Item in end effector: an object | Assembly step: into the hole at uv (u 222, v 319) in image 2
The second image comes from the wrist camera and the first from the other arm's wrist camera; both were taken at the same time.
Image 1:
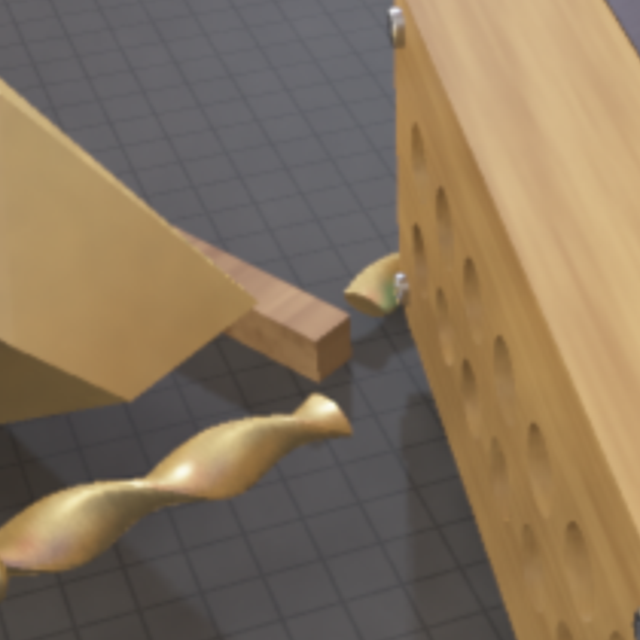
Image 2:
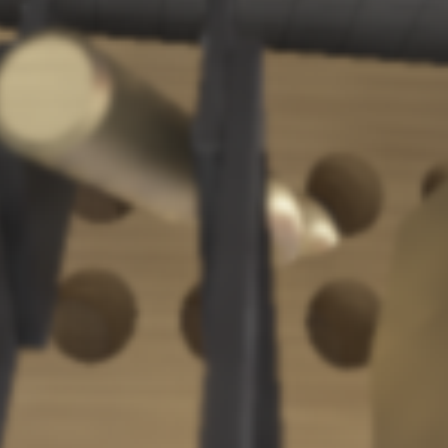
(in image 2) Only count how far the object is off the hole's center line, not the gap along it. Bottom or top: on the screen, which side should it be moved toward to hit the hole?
bottom
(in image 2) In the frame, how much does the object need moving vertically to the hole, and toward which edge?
5.4 mm, toward the bottom edge
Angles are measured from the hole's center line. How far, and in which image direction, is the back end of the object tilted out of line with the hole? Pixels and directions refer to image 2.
27° to the left
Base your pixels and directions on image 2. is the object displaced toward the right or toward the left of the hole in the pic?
toward the right
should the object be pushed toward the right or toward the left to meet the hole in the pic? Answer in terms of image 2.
toward the left
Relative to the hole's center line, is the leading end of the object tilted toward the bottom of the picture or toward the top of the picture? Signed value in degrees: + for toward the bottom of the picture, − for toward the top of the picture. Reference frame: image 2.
-6
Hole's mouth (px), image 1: [504, 381]
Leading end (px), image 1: [331, 415]
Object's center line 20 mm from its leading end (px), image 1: [193, 475]
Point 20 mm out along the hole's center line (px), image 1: [339, 404]
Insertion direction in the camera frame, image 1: [0.97, -0.17, 0.18]
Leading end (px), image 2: [301, 238]
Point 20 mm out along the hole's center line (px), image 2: [263, 286]
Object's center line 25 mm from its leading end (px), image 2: [250, 208]
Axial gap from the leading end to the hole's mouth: 20.5 mm
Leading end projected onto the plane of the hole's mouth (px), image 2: [257, 275]
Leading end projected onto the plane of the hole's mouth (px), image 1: [494, 393]
